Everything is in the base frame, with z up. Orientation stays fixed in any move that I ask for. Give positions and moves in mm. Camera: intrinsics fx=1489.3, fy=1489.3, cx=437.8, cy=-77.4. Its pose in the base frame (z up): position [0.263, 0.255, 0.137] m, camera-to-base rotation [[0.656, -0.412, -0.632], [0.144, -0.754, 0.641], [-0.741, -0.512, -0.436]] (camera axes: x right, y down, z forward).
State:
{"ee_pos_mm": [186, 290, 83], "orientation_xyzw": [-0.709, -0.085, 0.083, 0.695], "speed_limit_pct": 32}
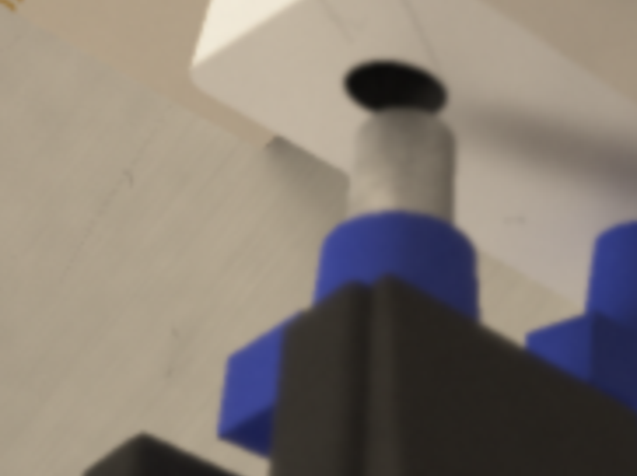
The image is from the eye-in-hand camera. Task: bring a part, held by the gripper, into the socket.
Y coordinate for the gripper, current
290
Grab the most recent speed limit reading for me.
32%
